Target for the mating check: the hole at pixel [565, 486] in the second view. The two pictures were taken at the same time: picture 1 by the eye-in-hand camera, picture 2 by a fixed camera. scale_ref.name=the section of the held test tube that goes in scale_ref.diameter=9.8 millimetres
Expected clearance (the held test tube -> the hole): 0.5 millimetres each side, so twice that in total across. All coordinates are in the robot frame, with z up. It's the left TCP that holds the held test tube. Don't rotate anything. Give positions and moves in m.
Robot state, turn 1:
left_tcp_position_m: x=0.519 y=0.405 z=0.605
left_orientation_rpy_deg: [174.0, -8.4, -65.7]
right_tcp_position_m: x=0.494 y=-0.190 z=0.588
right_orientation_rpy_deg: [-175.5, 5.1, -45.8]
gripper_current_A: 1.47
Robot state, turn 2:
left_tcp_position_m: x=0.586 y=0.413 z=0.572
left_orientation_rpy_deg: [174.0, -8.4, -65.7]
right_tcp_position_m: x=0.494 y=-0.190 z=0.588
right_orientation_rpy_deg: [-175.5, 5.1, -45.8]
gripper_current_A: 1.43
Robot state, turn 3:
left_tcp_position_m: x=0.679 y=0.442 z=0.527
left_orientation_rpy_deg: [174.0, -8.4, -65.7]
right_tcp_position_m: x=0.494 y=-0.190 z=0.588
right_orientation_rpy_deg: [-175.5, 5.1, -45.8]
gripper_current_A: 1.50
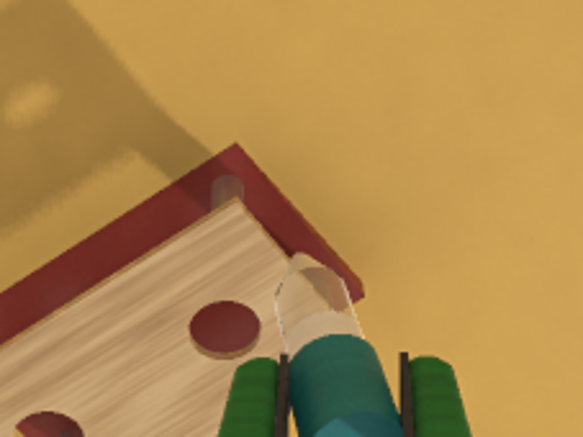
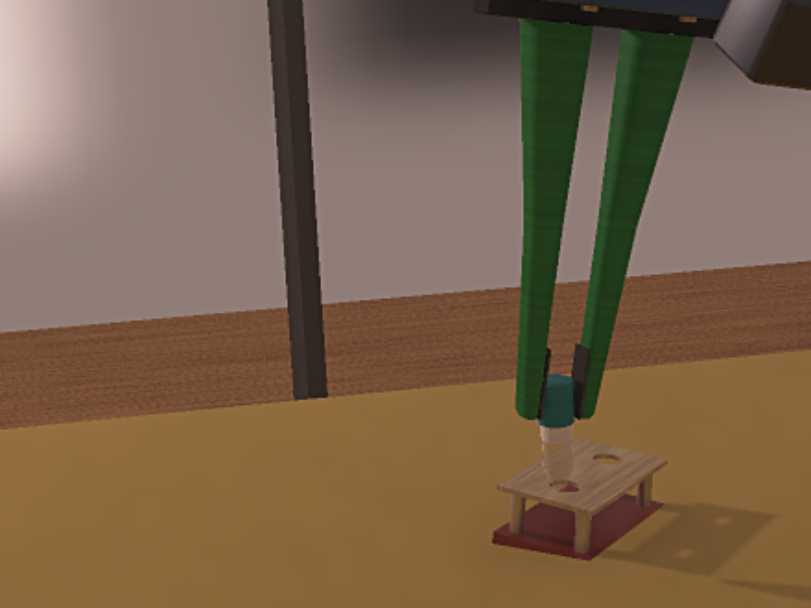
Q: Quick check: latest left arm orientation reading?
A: [174.0, -8.4, -65.7]
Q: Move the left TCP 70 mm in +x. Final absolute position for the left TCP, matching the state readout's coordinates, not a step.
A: x=0.749 y=0.442 z=0.527
